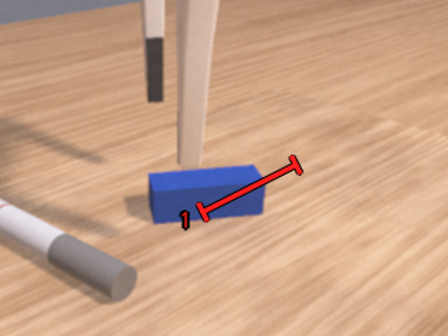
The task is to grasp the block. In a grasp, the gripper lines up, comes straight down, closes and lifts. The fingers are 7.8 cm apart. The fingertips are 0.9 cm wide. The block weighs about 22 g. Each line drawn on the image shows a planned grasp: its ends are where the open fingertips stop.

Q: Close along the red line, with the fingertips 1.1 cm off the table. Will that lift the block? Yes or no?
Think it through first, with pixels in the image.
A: Open fingertips: (202, 212) and (295, 164)
Way in: clear.
The fingers overlap it by 0.9 cm from their tips.
They meet a corner or a slope.
That's too steep for friction to hold.
Answer: No
